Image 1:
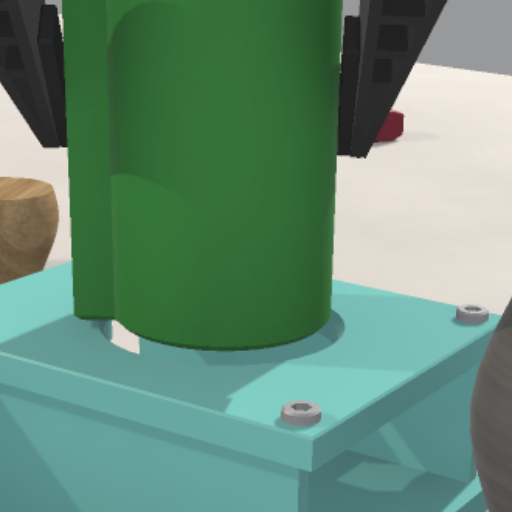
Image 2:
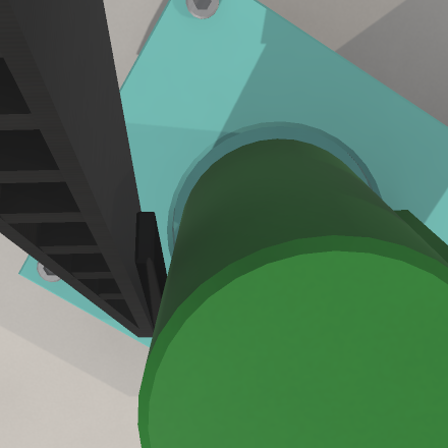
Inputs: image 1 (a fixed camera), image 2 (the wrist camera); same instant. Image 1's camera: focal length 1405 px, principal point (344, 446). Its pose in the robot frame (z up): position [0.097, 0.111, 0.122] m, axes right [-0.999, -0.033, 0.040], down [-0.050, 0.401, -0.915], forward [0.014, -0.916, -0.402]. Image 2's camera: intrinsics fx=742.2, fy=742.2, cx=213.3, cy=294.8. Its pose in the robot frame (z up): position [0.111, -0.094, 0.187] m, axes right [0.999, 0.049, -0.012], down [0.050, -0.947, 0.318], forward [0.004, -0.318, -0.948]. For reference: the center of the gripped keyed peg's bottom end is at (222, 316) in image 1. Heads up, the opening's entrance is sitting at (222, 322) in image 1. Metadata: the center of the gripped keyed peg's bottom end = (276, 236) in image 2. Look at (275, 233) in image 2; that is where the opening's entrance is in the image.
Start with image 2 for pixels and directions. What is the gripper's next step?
Turn the gripped keyed peg 33° clockwise, as seen from its back end. Then slide it straight in.
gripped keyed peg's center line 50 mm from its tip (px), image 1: (224, 30)
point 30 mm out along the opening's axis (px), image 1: (223, 157)
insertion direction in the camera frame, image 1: [-0.04, 0.91, 0.40]
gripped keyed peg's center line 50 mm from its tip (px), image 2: (301, 323)
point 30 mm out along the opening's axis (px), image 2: (288, 276)
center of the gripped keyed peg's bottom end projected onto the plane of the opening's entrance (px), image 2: (276, 235)
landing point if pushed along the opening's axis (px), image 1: (222, 321)

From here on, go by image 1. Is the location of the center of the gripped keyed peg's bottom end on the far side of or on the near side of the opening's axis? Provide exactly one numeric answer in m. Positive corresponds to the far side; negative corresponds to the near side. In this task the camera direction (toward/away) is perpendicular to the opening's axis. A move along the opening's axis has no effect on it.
+0.0004
